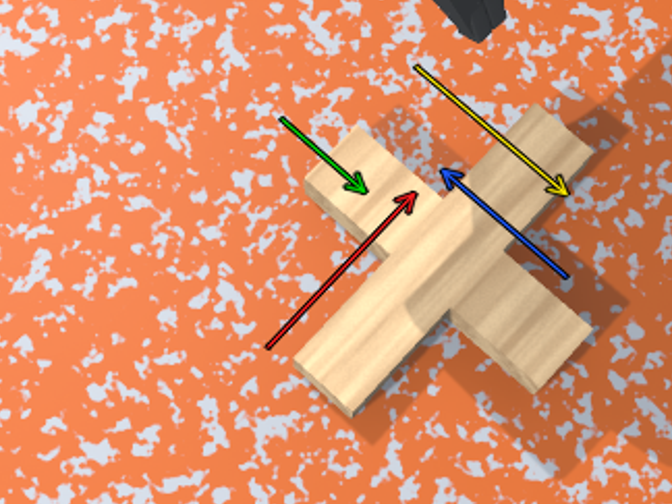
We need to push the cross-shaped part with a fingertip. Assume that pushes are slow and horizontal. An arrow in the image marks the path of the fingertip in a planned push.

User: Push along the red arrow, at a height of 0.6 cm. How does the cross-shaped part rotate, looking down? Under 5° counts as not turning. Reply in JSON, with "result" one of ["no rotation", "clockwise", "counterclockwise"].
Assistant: {"result": "clockwise"}
